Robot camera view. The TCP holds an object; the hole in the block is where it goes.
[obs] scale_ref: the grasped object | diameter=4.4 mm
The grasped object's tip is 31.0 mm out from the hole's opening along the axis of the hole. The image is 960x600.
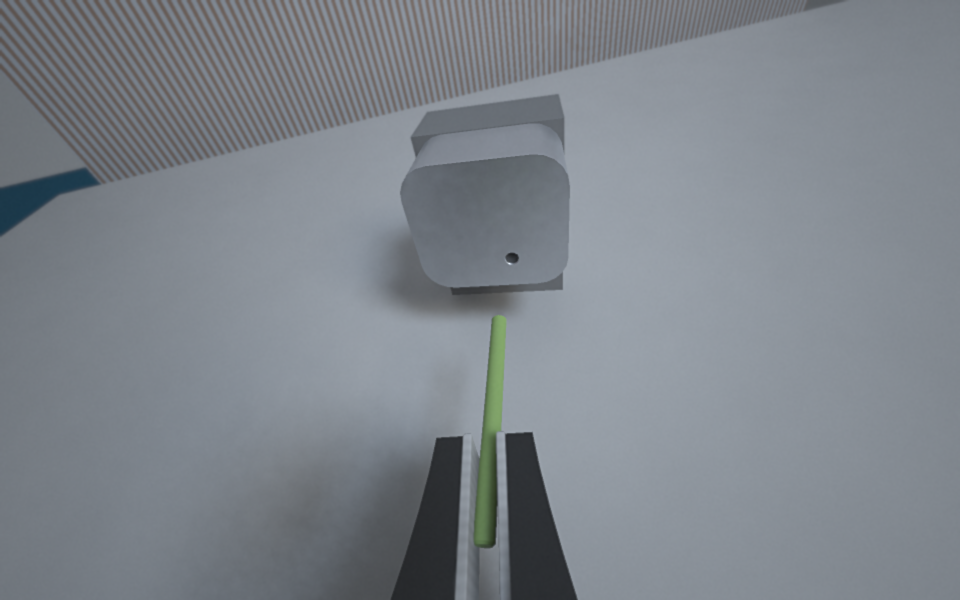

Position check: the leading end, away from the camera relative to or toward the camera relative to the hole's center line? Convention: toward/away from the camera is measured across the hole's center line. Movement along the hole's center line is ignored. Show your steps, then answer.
Leading end at (499, 319), hole at (512, 258)
Gap along the axis ≈ 31.0 mm
Pushed straight in, it lands at (503, 255)
Its miss has a component of 2.2 px toward the camera
Scale that way ≈ 2.29 px/mm
Offset = 2.2 / 2.29 = 1.0 mm
Answer: Toward
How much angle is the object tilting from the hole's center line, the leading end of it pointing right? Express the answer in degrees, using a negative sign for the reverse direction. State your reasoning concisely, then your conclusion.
Leading end at (499, 319)
50 mm back along its center line: (486, 510)
If it were straight, that would be at (485, 507)
The difference has a component of 1.4 px right
At about 5.2 px/mm, that's 1.4 / 5.2 = 0.3 mm
Its rear end leans asin(0.3 / 50) = 0° that way
Answer: 0
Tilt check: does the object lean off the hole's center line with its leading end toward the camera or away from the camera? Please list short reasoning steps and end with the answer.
If it were straight, the object would be seen about 46° from end-on
It's seen about 48° from end-on
Its rear end leans 48 - 46 = 2° away from the camera, so its leading end points toward the camera
Answer: Toward
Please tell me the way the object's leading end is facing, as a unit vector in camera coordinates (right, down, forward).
[0.09, -0.70, 0.71]
